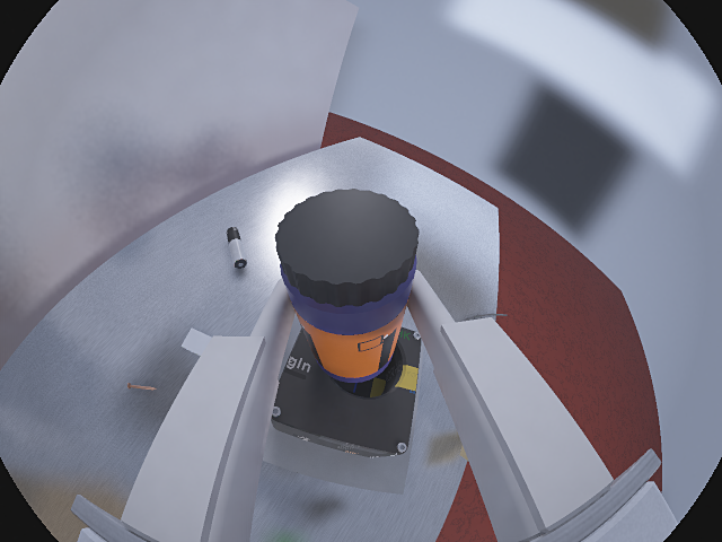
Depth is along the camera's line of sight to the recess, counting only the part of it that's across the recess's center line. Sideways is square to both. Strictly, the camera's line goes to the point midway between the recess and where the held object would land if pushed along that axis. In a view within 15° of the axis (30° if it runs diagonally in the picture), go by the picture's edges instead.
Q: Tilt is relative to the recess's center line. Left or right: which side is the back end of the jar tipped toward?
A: Left
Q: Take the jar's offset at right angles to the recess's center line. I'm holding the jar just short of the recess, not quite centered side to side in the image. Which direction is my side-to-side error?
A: Leftward.
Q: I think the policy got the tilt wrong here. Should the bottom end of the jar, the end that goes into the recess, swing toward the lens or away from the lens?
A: toward
